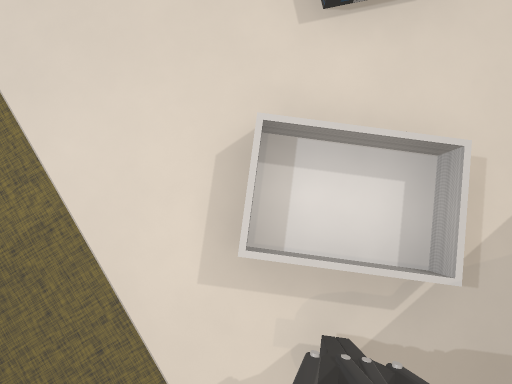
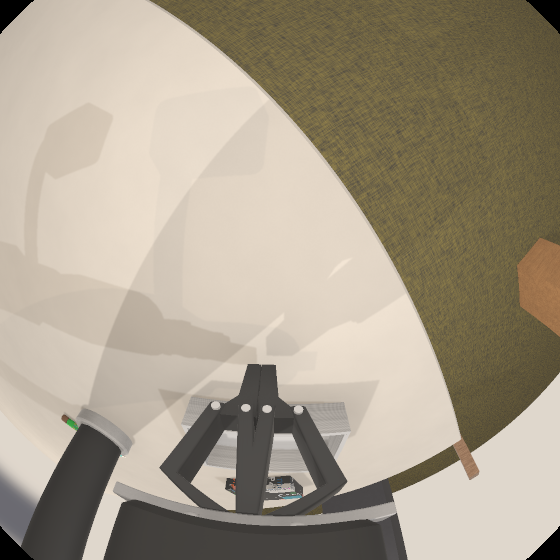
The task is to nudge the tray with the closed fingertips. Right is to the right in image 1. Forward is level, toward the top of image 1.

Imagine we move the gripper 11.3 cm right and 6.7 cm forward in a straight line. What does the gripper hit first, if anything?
The tray
